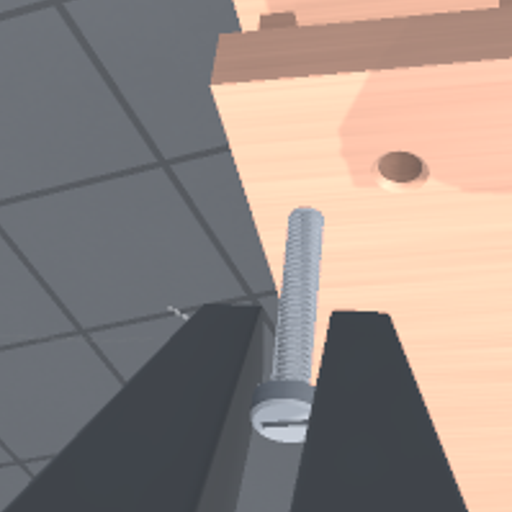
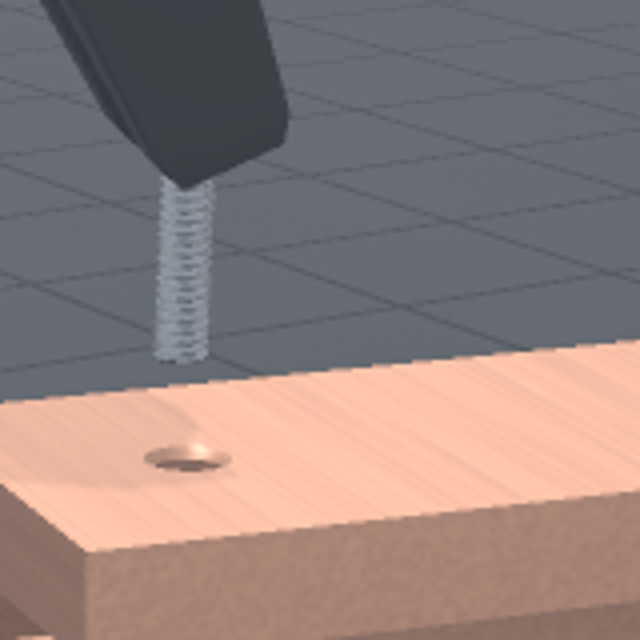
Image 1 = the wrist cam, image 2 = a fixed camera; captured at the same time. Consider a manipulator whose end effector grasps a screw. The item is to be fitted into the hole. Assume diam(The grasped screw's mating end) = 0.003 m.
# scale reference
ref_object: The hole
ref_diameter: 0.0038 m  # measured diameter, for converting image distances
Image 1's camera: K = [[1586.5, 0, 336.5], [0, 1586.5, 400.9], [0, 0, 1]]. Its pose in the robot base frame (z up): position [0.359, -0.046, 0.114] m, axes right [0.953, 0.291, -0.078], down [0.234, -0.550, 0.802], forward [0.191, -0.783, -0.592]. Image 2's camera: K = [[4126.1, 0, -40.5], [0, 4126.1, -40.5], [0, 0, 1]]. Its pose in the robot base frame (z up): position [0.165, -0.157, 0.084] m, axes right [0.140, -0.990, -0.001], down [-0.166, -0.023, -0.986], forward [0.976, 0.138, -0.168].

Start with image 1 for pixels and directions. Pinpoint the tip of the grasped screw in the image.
(306, 217)
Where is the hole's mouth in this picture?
(399, 172)
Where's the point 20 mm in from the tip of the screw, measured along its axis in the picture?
(287, 423)
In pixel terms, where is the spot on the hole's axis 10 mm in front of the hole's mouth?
(393, 260)
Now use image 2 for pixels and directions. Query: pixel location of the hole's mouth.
(187, 458)
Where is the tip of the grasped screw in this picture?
(180, 358)
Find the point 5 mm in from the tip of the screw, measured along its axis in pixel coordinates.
(184, 266)
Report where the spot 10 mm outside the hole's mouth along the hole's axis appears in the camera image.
(189, 283)
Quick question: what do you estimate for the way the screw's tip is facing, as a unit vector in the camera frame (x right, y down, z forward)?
[-0.03, 0.99, 0.15]
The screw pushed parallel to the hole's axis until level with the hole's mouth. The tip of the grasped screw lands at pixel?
(178, 498)
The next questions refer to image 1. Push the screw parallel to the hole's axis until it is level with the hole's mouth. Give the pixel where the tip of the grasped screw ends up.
(314, 150)
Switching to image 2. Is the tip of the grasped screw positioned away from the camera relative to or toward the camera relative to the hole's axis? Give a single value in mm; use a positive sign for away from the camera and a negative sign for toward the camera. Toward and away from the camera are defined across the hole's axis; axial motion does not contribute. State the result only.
-7.5
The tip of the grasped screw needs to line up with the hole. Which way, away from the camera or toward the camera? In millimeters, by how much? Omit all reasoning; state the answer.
away, 7.5 mm
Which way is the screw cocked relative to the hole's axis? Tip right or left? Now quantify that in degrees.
left, 2°
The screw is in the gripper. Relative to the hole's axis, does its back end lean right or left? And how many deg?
right, 2°
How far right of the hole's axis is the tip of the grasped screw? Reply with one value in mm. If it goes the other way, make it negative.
-0.5
